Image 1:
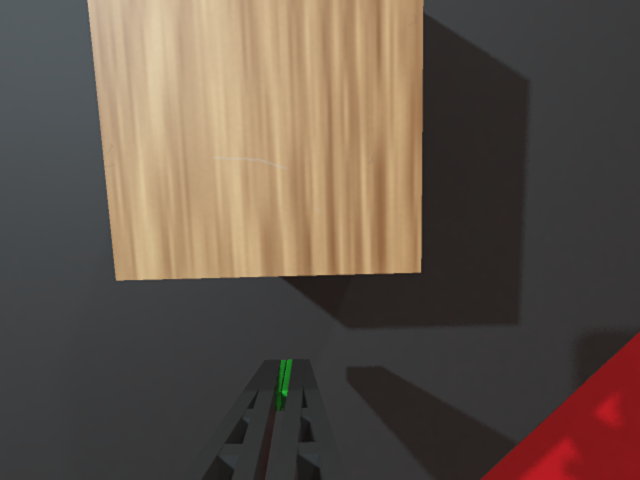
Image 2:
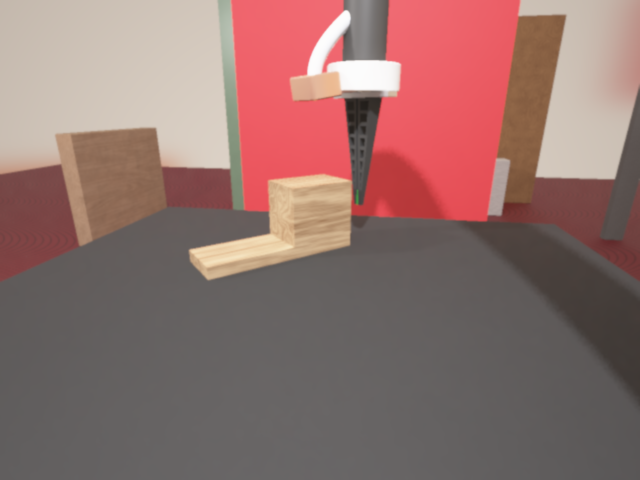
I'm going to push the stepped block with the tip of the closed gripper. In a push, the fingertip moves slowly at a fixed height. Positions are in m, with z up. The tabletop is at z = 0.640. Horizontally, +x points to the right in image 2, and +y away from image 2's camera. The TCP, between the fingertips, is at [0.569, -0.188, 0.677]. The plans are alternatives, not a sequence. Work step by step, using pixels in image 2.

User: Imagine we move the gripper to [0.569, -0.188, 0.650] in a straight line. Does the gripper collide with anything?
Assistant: Path of the gripper's tip: [358, 204] to [357, 225]
Height above the table: 0.037 m to 0.010 m
Nothing is in the way.
Answer: No.

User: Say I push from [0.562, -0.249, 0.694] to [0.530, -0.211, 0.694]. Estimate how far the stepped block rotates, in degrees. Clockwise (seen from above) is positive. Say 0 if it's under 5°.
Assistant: Center of mass: [299, 220]
Path: [358, 202] to [325, 194]
Looking along the push, its line passes 0.036 m right of the center of mass.
Pushing on the right turns it counterclockwise.
Answer: -22
